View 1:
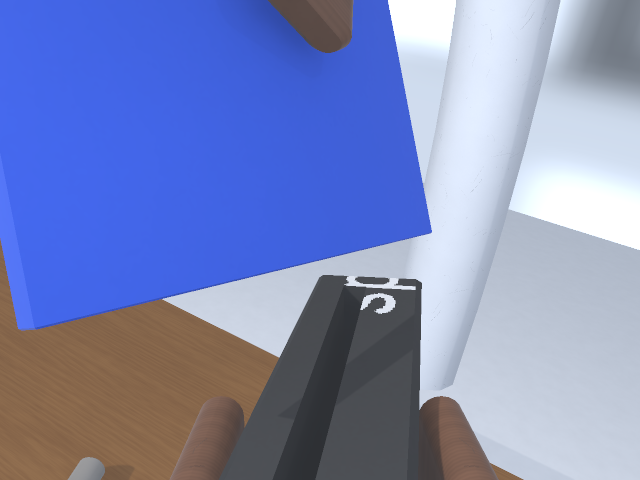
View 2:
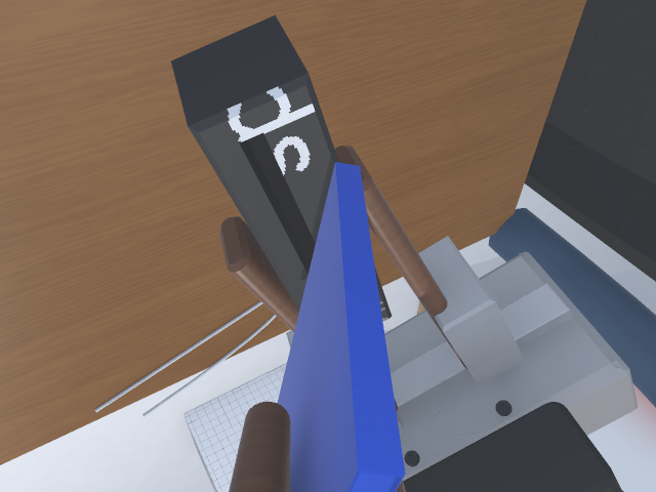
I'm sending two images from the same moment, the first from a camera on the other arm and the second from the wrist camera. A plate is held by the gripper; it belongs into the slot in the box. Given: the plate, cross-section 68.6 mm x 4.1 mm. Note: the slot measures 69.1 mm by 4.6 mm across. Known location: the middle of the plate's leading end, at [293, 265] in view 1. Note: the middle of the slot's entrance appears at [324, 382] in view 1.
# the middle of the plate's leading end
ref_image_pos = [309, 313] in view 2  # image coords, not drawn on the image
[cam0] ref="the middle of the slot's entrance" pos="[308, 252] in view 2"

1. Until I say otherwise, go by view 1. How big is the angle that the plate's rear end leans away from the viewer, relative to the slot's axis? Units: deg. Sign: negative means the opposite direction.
18.1
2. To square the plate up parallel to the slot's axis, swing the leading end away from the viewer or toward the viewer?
away
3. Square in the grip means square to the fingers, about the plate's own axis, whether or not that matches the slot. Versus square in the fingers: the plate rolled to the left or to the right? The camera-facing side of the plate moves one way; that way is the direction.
left
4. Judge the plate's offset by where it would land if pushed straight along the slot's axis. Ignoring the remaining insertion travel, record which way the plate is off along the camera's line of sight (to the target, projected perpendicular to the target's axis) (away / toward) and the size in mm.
Away, 3 mm
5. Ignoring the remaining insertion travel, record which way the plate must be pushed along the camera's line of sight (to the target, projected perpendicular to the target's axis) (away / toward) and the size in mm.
Toward, 3 mm
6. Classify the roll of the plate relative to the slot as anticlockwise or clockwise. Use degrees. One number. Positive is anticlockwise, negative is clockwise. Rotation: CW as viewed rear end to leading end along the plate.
-29.4
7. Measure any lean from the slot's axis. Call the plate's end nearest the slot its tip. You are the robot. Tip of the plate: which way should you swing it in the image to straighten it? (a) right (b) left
b
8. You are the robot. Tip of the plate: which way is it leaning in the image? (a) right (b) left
a
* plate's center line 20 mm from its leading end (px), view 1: [266, 122]
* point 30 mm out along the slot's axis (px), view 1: [319, 172]
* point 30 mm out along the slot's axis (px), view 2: [354, 366]
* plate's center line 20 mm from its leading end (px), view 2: [308, 395]
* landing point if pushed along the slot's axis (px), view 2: [287, 254]
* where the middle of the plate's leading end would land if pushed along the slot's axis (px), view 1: [298, 371]
